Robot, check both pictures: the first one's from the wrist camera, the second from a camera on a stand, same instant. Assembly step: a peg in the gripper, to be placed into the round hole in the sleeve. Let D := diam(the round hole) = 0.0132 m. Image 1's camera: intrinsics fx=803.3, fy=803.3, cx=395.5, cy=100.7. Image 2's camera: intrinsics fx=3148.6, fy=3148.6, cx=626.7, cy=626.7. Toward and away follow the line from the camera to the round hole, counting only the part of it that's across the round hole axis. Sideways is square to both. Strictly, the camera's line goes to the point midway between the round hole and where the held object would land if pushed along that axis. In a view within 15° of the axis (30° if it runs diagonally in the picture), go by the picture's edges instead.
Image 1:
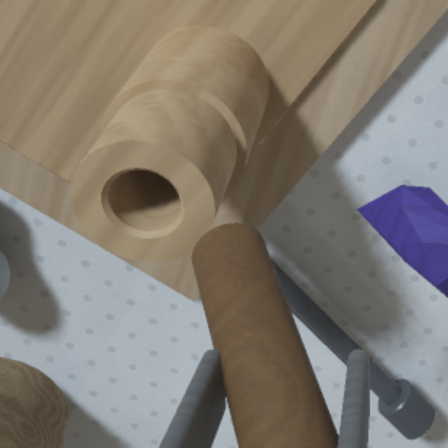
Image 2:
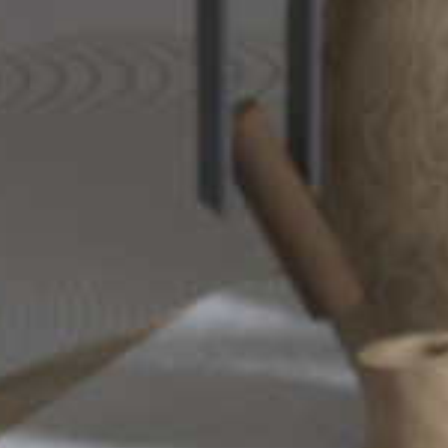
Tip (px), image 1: (228,252)
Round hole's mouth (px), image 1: (142,203)
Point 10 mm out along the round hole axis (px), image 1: (125,235)
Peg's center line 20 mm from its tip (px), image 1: (255,337)
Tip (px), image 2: (336,305)
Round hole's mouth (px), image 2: (419,349)
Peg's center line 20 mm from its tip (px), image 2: (290,223)
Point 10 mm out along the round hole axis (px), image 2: (414,303)
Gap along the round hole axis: 13.7 mm
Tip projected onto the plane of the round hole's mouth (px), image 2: (344,369)
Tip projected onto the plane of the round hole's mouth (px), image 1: (243,207)
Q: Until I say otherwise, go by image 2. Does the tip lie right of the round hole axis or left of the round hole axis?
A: Left
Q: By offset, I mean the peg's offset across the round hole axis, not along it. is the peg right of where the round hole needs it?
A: no
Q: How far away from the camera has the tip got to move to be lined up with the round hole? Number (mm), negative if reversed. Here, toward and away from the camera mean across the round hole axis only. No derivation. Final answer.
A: 8.4
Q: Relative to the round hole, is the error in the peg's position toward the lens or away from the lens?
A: Toward the lens
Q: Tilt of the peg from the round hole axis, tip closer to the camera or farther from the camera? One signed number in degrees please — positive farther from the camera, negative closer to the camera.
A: 8
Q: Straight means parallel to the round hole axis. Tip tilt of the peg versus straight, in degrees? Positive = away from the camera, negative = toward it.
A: +8°
